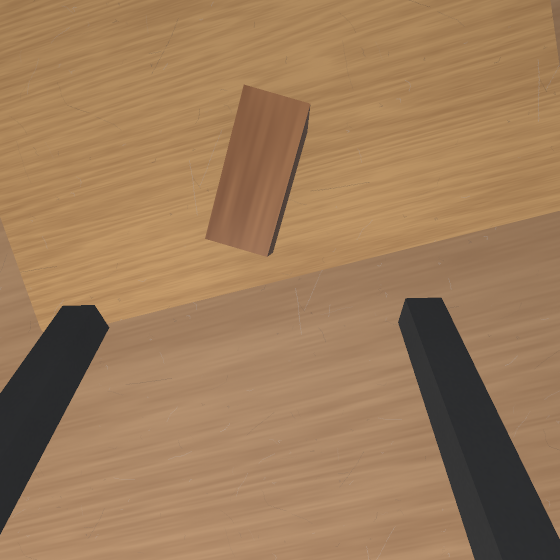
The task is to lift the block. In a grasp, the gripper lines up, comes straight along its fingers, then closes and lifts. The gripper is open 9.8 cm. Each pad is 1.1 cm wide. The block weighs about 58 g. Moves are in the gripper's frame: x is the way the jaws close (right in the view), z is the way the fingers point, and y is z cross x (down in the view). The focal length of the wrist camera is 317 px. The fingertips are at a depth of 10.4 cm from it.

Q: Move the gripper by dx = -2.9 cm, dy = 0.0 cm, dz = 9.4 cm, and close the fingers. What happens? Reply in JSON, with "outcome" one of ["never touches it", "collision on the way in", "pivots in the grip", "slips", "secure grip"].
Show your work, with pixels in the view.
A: Open fingertips: (124, 187) and (300, 180)
Their height above the table: 1.9 cm
Way in: clear.
The fingers overlap it by 3.1 cm from their tips.
Width at the pads: 3.7 cm
Once gripped, the pads press on it head-on.
Weight: about 58 g
Center of mass: (260, 181)
The pads can hold that.
Answer: {"outcome": "secure grip"}

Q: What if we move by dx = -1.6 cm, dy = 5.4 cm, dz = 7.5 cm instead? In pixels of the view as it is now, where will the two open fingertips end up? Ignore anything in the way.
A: (167, 280) and (324, 276)

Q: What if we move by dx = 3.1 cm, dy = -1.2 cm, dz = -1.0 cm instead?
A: (176, 311) and (536, 304)

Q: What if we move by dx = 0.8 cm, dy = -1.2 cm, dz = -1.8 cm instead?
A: (81, 334) and (459, 328)

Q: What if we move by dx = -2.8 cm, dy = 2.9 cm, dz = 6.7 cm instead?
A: (128, 258) and (305, 253)

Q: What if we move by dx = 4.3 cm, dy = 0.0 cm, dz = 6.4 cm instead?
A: (248, 211) and (460, 203)

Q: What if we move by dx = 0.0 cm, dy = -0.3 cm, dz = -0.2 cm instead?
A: (97, 313) and (404, 307)

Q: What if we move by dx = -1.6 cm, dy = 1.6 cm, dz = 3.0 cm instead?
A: (114, 287) and (336, 281)
